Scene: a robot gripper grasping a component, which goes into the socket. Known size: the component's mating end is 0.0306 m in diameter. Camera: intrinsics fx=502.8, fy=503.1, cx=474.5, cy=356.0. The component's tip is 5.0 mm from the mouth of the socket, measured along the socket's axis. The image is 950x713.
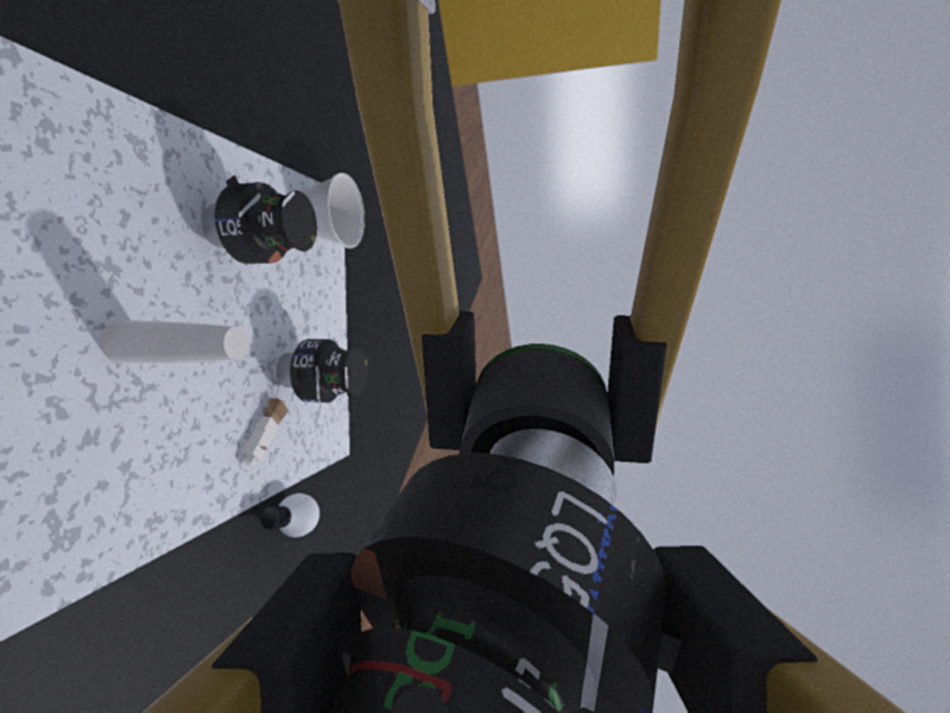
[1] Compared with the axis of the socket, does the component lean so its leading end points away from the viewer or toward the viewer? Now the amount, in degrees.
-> 1° toward
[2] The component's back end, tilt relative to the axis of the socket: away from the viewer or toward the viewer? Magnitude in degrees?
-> 1° away
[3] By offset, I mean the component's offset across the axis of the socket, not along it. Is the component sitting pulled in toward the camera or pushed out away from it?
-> Pulled in toward the camera, 1.8 mm.
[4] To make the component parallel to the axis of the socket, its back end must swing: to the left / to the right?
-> Right
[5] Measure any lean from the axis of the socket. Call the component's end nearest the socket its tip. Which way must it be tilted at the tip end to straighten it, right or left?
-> left
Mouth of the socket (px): (534, 466)
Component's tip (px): (551, 478)
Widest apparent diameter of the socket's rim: 132 px
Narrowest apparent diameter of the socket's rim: 94 px
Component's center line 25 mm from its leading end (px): (516, 570)
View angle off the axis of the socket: 45°
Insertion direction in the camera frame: [0.15, -0.54, 0.82]
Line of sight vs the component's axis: 49°
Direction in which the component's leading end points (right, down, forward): [0.39, -0.53, 0.76]
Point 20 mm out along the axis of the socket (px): (529, 535)
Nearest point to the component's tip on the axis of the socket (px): (533, 481)
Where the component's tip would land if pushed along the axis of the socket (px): (552, 462)
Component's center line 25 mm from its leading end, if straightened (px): (547, 576)
